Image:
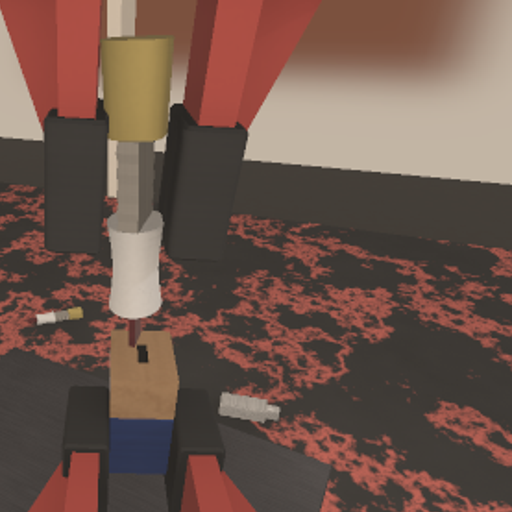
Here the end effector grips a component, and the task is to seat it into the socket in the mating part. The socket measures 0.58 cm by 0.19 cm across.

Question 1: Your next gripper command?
Swing the component's rear end 2.8° to the right, pivoting on its leading end. Roll it 16.7° anticlockwise, as seen from its rear end. Shift the component 1.6 mm to the right and 0.8 mm nearer to the camera. Then slide it straight in.

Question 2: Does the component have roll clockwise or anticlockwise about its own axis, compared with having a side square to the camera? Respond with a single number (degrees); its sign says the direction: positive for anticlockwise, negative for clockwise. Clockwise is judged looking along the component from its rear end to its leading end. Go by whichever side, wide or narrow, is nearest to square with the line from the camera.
-14.1
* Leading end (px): (134, 339)
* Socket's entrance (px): (142, 353)
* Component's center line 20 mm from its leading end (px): (135, 235)
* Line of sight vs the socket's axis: 54.1°
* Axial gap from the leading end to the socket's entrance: 2.5 mm
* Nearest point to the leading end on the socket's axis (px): (143, 342)
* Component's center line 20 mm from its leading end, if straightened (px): (142, 235)
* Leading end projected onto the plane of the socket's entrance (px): (134, 350)
